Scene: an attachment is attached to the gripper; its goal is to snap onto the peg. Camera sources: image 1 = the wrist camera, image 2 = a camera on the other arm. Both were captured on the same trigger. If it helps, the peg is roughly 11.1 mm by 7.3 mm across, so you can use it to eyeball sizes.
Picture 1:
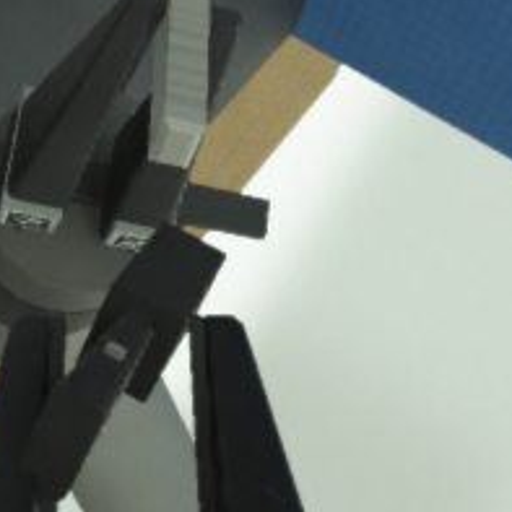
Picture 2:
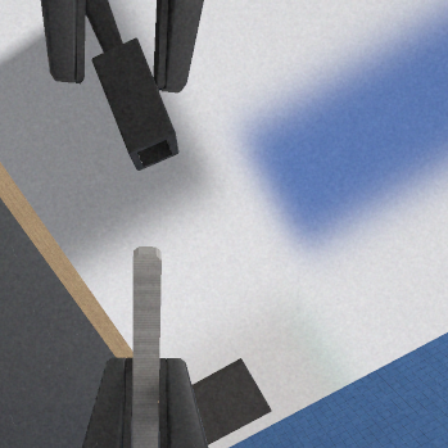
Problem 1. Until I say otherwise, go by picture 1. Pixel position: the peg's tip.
(176, 148)
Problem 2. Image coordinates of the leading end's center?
(177, 274)
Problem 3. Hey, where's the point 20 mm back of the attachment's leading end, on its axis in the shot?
(136, 332)
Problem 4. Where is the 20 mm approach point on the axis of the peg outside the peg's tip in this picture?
(171, 241)
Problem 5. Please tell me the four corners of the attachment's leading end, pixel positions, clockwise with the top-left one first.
(163, 218), (229, 253), (190, 328), (127, 294)
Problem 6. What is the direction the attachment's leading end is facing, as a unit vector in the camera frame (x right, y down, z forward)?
[0.34, -0.37, 0.87]
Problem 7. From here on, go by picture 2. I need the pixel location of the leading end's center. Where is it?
(155, 153)
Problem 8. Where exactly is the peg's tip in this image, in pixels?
(147, 250)
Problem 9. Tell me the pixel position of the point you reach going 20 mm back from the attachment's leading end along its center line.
(125, 77)
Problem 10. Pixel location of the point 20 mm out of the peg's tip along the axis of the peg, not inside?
(148, 171)
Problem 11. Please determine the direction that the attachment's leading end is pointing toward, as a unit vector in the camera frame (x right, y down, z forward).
[0.36, 0.93, -0.06]
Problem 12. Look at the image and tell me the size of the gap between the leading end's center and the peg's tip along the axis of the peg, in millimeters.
24.3
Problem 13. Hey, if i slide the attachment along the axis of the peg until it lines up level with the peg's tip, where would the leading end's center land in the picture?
(153, 252)
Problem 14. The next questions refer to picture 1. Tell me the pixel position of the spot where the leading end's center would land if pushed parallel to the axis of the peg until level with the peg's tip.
(181, 159)
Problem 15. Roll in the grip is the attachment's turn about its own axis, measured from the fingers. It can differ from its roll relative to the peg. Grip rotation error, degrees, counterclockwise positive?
-23°
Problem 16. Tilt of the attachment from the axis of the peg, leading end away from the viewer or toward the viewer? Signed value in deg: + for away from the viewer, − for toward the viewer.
28
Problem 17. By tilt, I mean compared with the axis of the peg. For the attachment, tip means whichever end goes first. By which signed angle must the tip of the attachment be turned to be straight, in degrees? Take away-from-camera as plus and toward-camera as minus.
-28°
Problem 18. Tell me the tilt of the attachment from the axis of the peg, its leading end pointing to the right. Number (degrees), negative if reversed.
15
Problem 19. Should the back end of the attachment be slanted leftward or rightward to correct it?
It should be slanted rightward.
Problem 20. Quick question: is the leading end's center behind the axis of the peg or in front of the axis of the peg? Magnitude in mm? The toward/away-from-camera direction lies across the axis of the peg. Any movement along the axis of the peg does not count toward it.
2.7 mm behind
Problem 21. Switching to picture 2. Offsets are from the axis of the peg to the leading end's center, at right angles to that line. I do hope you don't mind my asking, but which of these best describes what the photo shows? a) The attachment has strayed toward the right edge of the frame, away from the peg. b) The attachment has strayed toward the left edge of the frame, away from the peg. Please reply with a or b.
a
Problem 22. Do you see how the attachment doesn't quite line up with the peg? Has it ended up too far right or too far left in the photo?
It's ended up too far right.
